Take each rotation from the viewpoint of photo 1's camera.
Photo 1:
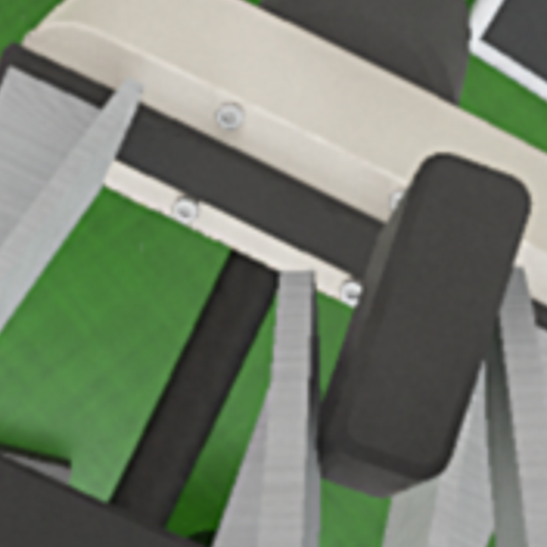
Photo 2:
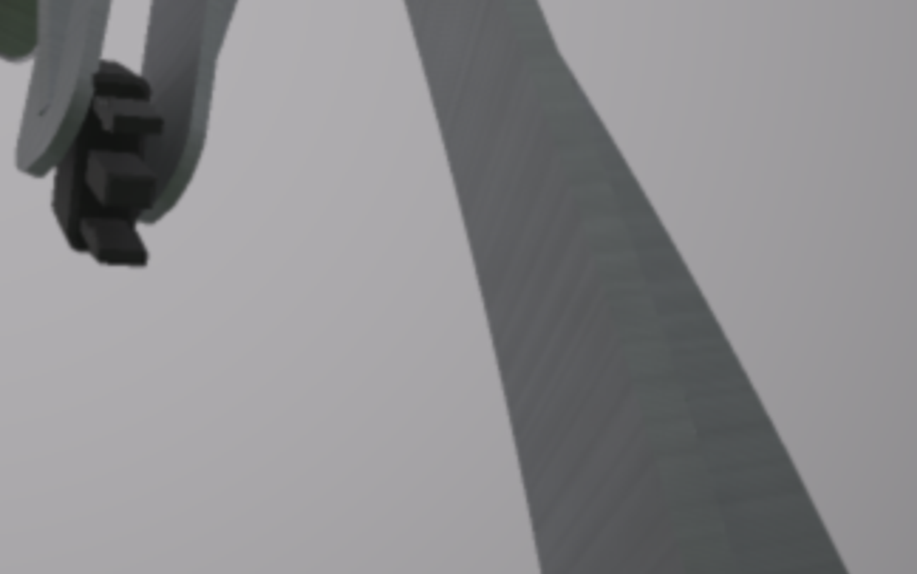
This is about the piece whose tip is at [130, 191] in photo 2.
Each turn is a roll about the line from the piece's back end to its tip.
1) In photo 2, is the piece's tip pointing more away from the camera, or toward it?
Toward

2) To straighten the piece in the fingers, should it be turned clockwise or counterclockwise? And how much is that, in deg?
Counterclockwise, 20 deg

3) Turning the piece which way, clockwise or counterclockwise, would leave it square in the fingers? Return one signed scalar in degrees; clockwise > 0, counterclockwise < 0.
-20
